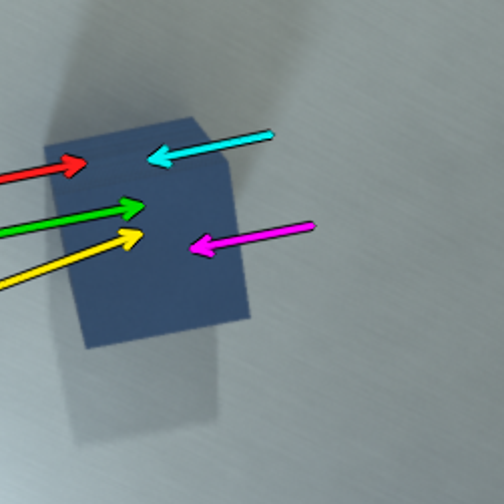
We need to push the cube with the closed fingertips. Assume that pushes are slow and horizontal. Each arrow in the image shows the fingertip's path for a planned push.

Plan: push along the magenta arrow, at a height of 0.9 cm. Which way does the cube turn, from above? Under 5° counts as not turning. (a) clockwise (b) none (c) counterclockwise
a
